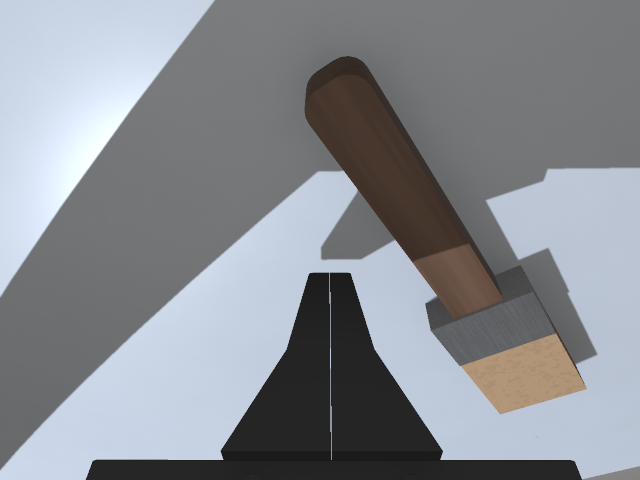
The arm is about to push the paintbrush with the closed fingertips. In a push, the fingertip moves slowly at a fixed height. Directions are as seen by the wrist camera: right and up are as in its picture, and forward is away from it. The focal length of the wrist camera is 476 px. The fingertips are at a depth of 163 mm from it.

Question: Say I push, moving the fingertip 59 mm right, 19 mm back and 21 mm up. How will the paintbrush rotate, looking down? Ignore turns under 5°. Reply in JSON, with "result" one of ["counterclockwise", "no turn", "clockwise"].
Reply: {"result": "clockwise"}

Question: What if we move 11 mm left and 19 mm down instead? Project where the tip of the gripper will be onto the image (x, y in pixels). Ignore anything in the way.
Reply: (298, 333)

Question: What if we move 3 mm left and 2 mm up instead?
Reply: (320, 270)
